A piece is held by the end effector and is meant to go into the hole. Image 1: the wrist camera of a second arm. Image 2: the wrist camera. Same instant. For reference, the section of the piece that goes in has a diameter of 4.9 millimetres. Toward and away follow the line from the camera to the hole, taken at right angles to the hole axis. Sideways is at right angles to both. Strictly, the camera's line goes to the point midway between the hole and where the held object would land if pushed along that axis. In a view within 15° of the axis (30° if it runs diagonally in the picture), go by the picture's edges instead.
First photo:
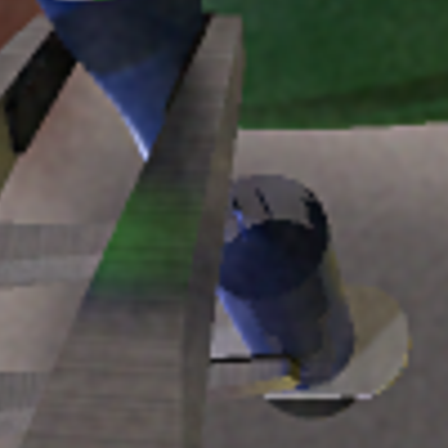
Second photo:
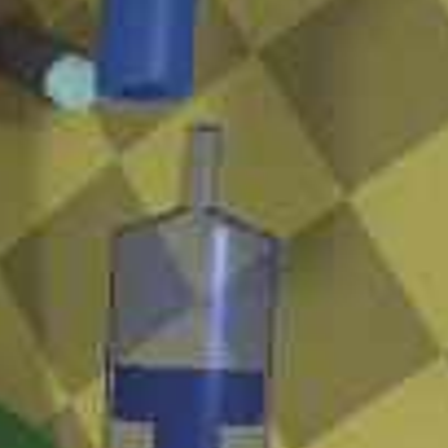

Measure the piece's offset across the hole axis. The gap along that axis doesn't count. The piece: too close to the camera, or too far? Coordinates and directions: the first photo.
Too close
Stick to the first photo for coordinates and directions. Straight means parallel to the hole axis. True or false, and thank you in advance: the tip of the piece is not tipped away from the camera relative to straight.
True
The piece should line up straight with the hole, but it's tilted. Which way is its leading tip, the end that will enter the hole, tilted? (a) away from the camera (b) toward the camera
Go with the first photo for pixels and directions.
b
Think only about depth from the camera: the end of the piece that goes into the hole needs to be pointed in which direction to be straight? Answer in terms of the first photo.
Away from the camera
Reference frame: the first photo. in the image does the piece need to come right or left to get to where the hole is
left
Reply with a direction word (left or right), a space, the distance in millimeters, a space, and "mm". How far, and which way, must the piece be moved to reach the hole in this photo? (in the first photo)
left 5 mm
